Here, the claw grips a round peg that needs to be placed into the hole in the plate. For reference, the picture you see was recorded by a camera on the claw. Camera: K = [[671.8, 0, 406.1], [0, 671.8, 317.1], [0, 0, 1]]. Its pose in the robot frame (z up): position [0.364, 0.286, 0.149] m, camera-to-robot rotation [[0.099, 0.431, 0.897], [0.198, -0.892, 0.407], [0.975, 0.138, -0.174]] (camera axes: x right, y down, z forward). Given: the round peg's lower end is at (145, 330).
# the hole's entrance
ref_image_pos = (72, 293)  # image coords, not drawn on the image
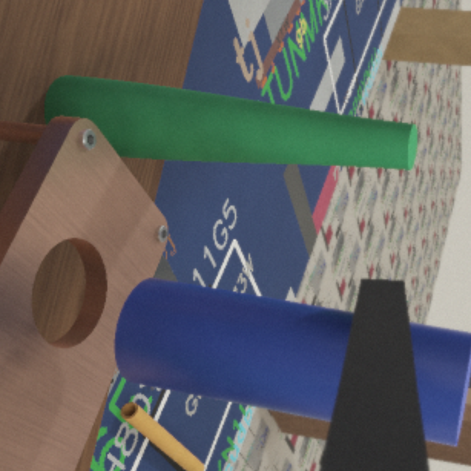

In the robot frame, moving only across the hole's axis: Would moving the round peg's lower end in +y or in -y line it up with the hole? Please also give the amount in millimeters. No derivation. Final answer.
5.6 mm +y
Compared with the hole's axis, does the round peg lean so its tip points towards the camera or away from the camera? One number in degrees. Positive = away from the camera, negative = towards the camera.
-2
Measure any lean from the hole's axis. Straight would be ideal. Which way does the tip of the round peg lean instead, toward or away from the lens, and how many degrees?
Toward the lens, 2°
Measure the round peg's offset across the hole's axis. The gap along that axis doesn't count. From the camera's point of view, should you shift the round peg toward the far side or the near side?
The near side
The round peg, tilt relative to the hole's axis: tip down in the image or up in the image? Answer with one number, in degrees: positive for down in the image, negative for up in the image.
-2
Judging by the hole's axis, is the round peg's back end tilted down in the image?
yes
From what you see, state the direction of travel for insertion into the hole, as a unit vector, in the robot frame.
[0.00, 0.00, -1.00]
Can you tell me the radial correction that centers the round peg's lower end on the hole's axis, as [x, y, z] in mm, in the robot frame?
[-3.5, 5.6, 0.0]
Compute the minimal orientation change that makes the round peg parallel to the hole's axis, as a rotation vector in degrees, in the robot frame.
[-1, -3, 0]
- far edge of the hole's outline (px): (105, 299)
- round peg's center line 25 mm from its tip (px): (239, 347)
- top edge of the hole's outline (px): (82, 239)
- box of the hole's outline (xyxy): [31, 238, 107, 348]
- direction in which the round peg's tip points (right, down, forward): [-0.98, -0.17, 0.14]
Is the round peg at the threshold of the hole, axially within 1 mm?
no
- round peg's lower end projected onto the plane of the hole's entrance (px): (71, 318)
